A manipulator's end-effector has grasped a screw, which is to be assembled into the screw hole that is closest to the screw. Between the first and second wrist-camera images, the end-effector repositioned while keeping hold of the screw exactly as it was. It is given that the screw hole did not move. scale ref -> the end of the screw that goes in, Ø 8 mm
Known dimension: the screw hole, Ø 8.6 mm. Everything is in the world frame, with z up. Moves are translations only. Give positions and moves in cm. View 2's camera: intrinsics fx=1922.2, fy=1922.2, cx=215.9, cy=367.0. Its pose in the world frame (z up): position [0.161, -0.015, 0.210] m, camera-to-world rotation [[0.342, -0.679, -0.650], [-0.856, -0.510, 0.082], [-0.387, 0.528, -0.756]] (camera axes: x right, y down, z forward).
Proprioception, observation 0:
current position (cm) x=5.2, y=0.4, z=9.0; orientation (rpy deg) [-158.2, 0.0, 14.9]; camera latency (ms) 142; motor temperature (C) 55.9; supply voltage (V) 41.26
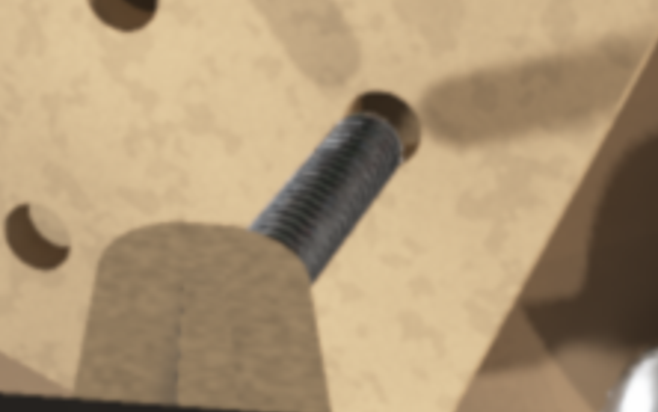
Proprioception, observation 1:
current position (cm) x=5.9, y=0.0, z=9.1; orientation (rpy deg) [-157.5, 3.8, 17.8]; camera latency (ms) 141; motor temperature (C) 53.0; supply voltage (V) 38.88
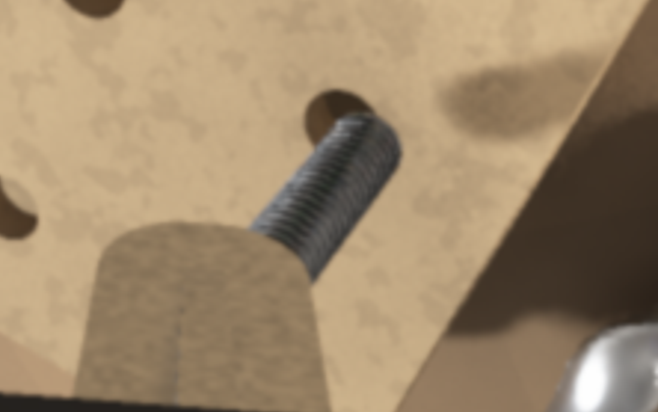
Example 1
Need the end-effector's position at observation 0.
x=5.2, y=0.4, z=9.0

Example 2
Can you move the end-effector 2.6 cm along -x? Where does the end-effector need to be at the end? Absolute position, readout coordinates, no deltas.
x=3.3, y=0.0, z=9.1
